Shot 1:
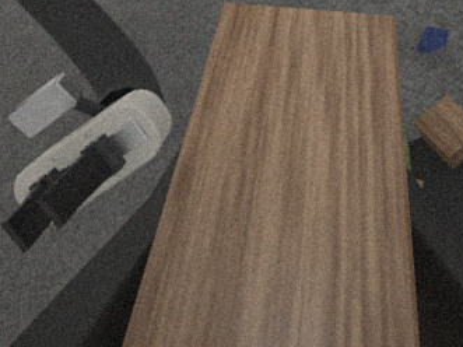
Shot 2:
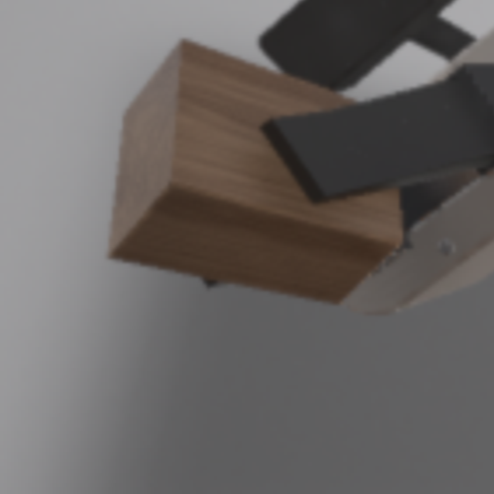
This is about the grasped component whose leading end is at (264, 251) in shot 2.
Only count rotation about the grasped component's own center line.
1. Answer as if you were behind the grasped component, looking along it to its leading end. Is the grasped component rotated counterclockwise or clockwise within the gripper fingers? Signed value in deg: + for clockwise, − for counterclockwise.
8.1
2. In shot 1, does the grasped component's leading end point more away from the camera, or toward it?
away
